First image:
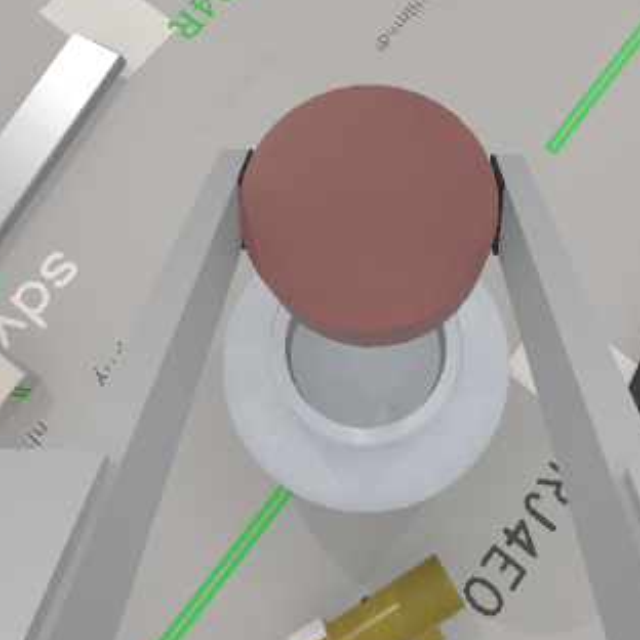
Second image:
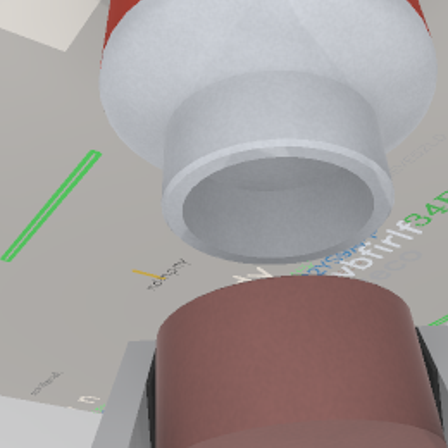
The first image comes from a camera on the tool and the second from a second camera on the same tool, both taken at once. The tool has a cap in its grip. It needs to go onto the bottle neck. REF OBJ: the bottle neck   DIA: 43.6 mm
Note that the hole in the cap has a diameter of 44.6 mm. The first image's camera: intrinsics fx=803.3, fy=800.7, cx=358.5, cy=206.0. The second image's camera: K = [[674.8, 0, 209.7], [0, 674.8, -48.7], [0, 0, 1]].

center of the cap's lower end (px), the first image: (372, 232)
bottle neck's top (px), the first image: (365, 345)
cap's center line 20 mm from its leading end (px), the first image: (368, 204)
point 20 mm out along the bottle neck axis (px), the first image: (365, 331)
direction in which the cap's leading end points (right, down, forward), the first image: [0.05, 0.30, 0.95]
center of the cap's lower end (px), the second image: (283, 333)
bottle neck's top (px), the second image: (277, 211)
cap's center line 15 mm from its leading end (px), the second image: (295, 424)
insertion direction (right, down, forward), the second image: [-0.01, -0.64, 0.77]
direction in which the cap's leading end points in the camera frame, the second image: [-0.05, -0.63, 0.77]
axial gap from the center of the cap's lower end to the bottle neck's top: 12.7 mm
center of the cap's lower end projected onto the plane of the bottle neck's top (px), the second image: (278, 268)
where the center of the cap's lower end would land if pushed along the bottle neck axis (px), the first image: (371, 247)
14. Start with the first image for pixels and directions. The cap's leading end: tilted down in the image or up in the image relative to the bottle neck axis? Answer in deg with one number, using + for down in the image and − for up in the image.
0
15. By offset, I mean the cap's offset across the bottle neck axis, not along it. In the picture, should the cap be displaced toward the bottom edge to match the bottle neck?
Yes
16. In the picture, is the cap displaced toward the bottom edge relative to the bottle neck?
No
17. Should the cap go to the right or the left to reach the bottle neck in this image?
The left
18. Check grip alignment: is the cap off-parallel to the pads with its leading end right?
yes
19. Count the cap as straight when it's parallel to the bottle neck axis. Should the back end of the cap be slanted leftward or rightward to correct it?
It should be slanted rightward.
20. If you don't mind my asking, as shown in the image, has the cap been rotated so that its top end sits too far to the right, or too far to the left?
Its top end sits 3° too far to the left.
